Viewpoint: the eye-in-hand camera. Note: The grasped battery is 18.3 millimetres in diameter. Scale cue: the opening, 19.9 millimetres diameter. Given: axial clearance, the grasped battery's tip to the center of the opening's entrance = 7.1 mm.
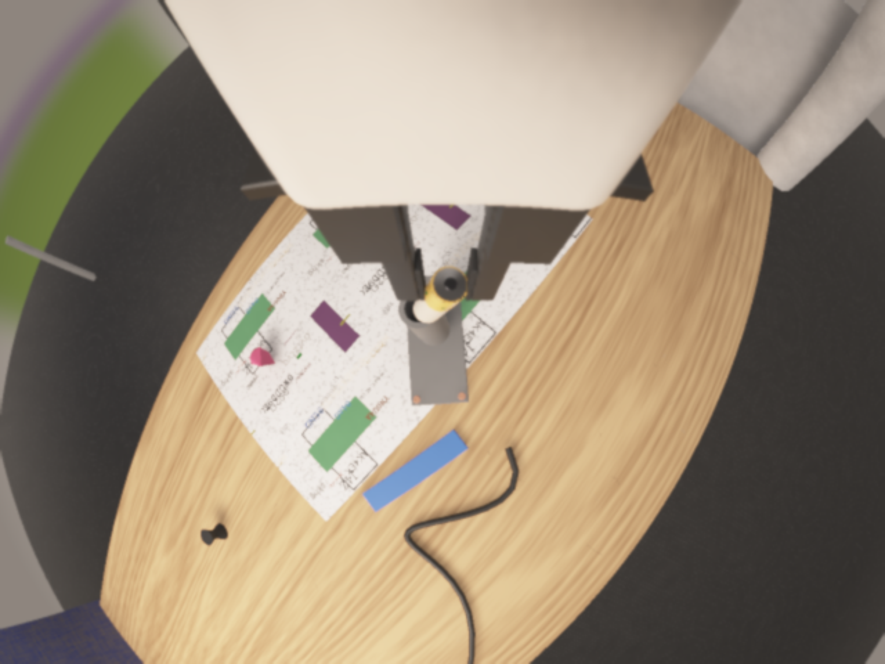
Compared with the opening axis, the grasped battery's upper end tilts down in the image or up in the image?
Down

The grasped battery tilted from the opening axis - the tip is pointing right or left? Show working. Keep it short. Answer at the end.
Tip at [427, 309]
50 mm back along its center line: [443, 291]
If it were straight, that would be at [411, 283]
The difference has a component of 31.4 px right
At about 1.93 px/mm, that's 31.4 / 1.93 = 16.3 mm
Its upper end leans asin(16.3 / 50) = 19° that way, so its tip points left
Final answer: Left
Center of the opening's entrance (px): [418, 308]
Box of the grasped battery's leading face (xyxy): [413, 295, 441, 322]
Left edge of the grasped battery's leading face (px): [413, 308]
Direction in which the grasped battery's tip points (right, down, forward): [-0.21, 0.12, 0.97]
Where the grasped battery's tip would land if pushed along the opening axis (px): [429, 311]
